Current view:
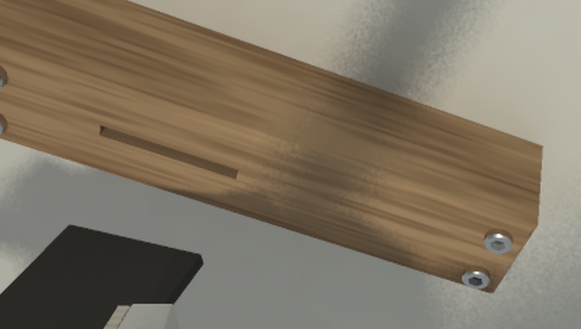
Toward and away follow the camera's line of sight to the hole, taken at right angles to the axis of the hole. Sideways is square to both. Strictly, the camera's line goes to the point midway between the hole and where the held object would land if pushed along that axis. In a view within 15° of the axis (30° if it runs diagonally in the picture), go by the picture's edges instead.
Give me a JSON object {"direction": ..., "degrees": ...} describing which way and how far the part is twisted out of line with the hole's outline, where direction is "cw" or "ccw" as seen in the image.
{"direction": "ccw", "degrees": 21.6}
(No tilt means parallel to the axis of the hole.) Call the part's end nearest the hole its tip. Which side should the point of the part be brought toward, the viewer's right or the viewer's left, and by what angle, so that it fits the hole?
The viewer's left, 9.1°
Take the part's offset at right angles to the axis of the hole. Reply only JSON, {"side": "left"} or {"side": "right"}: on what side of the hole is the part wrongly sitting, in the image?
{"side": "right"}
